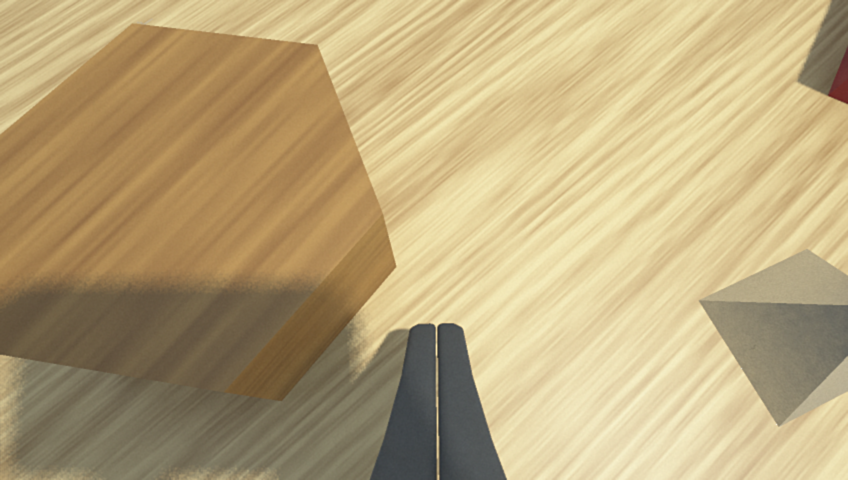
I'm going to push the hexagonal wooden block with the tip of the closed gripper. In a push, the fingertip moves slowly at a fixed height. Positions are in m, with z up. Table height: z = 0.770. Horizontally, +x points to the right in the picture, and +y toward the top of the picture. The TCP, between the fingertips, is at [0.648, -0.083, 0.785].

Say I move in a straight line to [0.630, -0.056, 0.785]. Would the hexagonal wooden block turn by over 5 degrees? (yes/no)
yes

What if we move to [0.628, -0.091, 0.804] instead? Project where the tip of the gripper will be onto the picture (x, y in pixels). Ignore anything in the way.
[331, 353]

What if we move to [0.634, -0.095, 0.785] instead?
[371, 386]

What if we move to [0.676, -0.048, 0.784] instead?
[548, 187]

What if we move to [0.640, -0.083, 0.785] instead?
[398, 329]
